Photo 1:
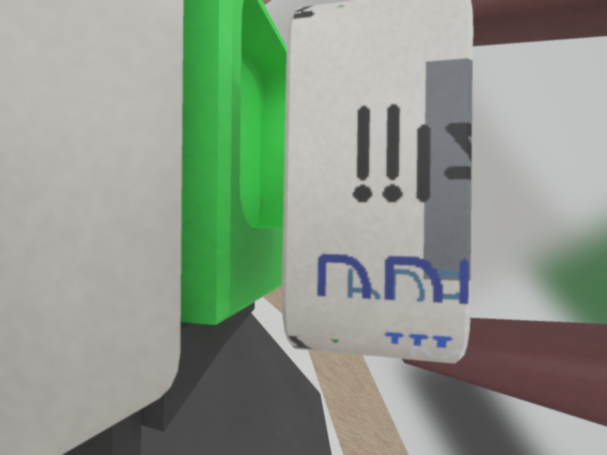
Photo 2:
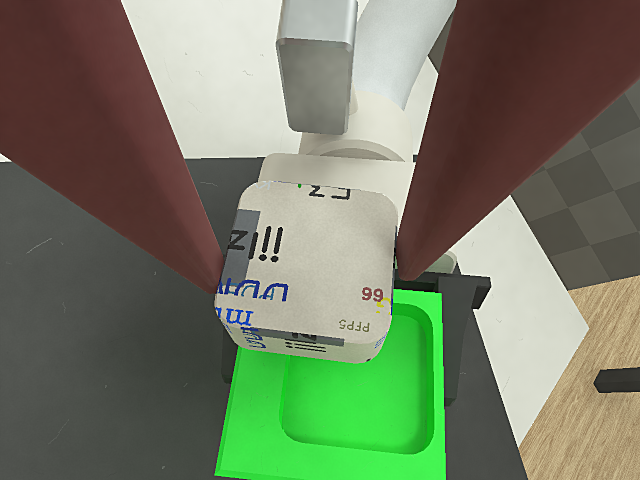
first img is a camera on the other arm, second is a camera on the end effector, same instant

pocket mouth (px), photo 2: [359, 368]

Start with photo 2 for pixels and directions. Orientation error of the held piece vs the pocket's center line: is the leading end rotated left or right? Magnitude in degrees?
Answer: 0 degrees
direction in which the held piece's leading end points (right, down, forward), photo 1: [-0.98, -0.01, 0.22]
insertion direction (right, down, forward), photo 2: [0.02, 0.46, 0.89]

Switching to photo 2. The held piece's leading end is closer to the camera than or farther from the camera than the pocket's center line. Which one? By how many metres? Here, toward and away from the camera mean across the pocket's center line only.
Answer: farther, 0.0257 m

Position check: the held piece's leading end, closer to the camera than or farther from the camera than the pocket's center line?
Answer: farther
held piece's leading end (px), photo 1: [317, 193]
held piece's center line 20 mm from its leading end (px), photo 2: [310, 260]
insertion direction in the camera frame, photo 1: [-0.98, -0.01, 0.22]
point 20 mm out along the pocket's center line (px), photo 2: [362, 354]

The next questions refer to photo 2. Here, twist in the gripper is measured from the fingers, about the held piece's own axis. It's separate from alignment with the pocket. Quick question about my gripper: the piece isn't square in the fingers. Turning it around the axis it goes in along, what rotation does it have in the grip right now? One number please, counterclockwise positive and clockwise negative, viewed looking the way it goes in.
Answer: -11°

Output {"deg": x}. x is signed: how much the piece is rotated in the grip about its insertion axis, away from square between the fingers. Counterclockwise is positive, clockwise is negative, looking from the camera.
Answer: {"deg": -11}
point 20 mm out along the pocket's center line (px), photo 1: [345, 129]
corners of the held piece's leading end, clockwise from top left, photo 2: [255, 216], [388, 230], [378, 364], [226, 344]
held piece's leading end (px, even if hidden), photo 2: [312, 284]

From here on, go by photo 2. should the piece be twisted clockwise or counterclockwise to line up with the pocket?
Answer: counterclockwise
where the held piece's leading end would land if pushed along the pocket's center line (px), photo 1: [243, 193]
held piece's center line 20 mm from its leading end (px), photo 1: [414, 192]
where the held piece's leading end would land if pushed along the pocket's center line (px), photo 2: [313, 300]
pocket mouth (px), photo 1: [277, 132]

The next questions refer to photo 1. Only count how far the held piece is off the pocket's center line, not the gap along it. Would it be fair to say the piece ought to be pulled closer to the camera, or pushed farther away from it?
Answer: pushed

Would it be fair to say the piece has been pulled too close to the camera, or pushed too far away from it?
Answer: pulled
